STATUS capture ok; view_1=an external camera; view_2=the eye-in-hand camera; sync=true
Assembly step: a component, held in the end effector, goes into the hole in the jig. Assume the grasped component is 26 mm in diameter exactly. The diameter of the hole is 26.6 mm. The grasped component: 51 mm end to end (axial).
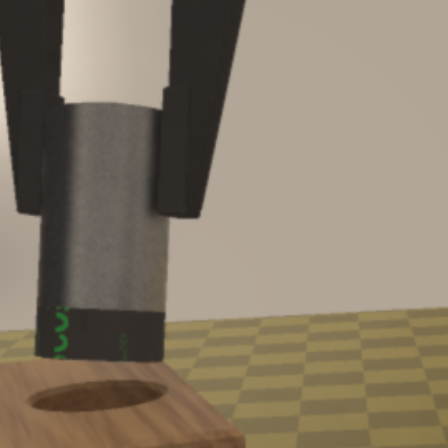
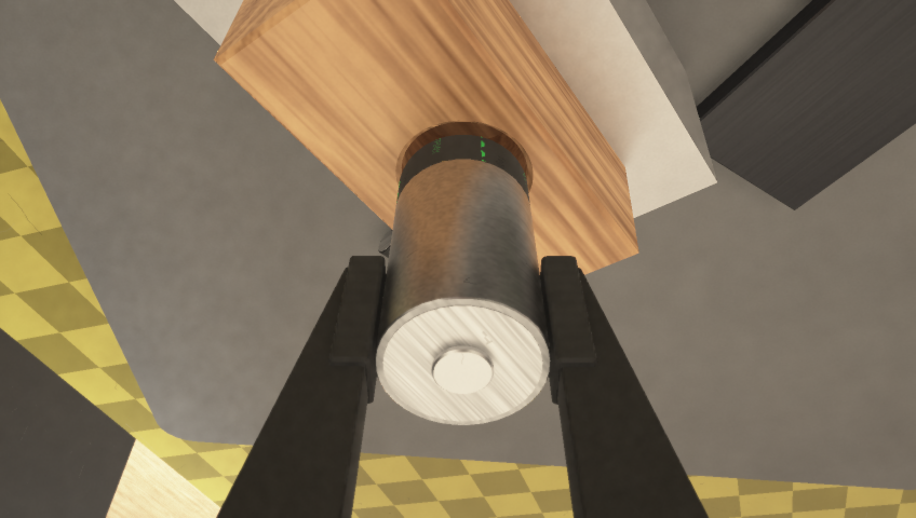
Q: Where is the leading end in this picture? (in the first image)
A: [98, 359]

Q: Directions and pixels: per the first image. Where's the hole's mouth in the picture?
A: [97, 395]

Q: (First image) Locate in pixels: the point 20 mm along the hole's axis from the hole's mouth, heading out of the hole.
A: [89, 296]

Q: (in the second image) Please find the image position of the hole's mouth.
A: [464, 176]

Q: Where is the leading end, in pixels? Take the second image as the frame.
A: [463, 192]

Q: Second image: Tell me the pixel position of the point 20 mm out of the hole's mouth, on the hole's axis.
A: [459, 245]

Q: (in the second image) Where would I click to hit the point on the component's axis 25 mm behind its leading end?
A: [463, 265]

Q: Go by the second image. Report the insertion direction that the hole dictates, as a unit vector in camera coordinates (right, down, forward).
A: [0.05, -0.73, 0.68]

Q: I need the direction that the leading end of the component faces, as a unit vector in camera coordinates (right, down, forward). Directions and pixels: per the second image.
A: [0.01, -0.59, 0.81]

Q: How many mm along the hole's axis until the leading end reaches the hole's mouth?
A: 6.9 mm

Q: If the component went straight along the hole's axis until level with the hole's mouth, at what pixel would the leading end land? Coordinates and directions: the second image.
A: [464, 170]

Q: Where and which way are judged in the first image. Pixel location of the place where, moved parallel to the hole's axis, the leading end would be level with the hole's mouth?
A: [101, 393]

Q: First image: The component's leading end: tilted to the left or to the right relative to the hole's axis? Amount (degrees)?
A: left, 7°

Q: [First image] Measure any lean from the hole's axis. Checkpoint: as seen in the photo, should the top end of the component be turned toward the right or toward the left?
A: left

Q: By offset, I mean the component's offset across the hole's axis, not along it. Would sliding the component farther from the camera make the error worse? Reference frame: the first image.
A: Yes

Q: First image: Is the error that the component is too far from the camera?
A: Yes

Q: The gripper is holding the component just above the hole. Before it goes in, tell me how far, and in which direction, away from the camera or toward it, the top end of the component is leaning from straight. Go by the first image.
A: 9 degrees, away from the camera

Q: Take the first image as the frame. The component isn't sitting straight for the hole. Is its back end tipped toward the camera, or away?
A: Away

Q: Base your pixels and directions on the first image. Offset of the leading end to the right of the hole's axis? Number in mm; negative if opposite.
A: 0.9

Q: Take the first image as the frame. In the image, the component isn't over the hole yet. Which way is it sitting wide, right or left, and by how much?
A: Right, 0.9 mm
